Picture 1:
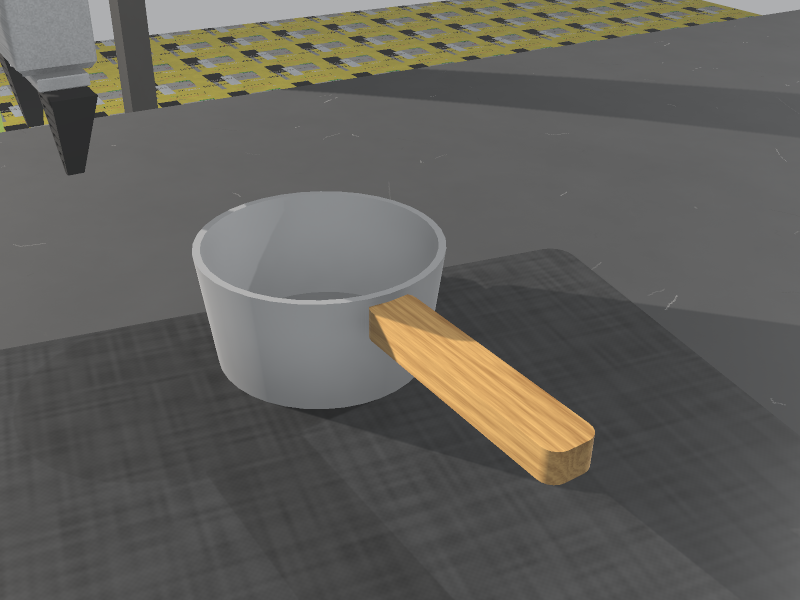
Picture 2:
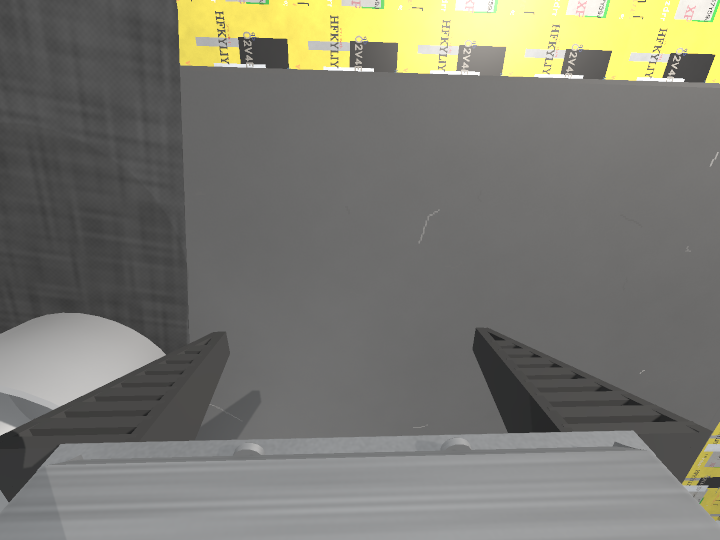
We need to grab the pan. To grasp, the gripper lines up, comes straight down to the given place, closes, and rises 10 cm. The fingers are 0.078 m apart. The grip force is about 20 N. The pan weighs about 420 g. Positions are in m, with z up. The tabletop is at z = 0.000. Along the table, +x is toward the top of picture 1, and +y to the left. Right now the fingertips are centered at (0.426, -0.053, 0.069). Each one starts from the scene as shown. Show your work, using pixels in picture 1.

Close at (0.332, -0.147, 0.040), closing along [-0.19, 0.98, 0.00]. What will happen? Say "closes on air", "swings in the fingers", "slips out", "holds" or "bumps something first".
Open fingertips: (113, 289) and (287, 275)
Their height above the table: 0.040 m
Way in: clear.
The fingers overlap it by 0.017 m from their tips.
Width at the pads: 0.005 m
Once gripped, the pads press on it about 5° from head-on.
Weight: about 420 g
Center of mass: (331, 313), 0.058 m horizontally from the middle of where it's gripped
The pads can hold that.
Answer: holds

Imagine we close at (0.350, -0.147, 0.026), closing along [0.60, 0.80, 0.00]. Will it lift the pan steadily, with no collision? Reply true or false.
Open fingertips: (158, 265) and (270, 315)
Their height above the table: 0.026 m
Way in: clear.
The fingers overlap it by 0.031 m from their tips.
Width at the pads: 0.014 m
Once gripped, the pads press on it about 20° from head-on.
Weight: about 420 g
Center of mass: (331, 313), 0.060 m horizontally from the middle of where it's gripped
That's more twist than the pads can resist.
Answer: false
